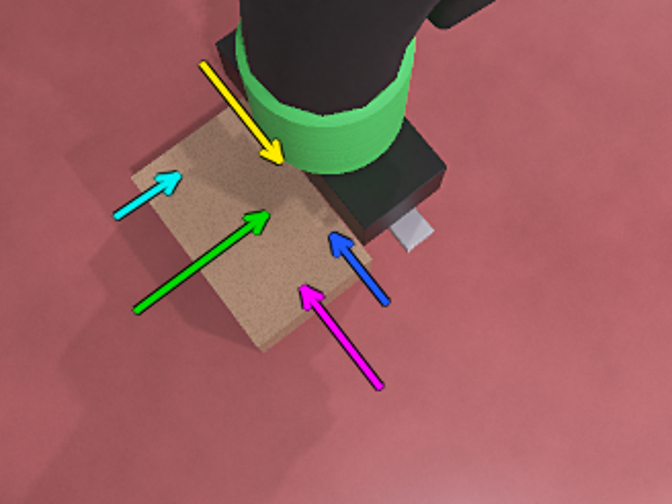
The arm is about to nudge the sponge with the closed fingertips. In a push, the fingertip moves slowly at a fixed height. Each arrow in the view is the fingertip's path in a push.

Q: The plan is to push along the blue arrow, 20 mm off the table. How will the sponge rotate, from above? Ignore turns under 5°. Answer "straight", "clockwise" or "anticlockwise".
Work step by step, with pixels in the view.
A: The push goes from (385, 302) to (333, 236).
In the view, it goes mostly up.
The center of mass is at (252, 224).
The push's line passes right of the center of mass.
Pushing up, right of the center of mass, turns it counterclockwise.
Answer: anticlockwise
